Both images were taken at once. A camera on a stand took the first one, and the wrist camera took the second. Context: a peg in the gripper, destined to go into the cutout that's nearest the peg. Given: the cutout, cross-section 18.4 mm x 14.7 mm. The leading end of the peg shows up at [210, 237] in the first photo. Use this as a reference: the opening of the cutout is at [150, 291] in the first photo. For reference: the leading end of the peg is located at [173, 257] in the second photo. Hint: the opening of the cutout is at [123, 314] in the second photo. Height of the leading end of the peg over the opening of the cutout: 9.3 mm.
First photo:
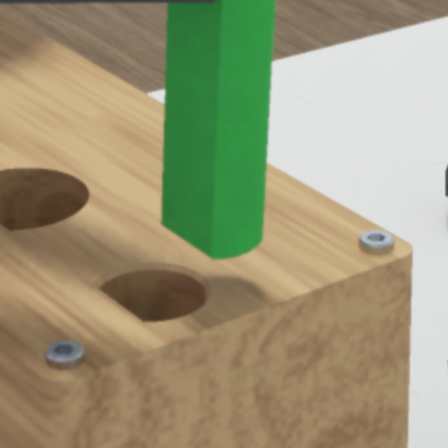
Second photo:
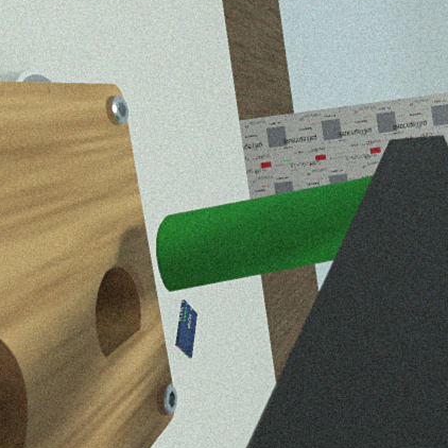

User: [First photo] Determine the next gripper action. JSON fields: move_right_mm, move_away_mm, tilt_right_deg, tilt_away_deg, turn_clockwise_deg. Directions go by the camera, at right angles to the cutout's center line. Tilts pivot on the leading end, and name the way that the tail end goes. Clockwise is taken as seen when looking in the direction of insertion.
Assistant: {"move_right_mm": -10.0, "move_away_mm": -0.6, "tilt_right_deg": -3, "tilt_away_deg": -1, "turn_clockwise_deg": 1}
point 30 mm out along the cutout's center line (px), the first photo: [143, 124]
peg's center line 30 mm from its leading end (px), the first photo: [217, 65]
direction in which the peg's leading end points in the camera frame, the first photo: [-0.03, 0.92, 0.40]
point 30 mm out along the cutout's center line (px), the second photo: [277, 294]
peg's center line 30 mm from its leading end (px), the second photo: [321, 229]
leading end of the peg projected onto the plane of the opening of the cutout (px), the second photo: [127, 263]
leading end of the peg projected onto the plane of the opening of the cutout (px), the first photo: [211, 287]
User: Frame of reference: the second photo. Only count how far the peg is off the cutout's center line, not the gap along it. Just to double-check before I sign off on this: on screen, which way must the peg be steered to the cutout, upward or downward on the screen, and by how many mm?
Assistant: Downward, 9.6 mm
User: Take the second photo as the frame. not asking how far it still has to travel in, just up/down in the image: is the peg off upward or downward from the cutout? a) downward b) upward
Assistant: b
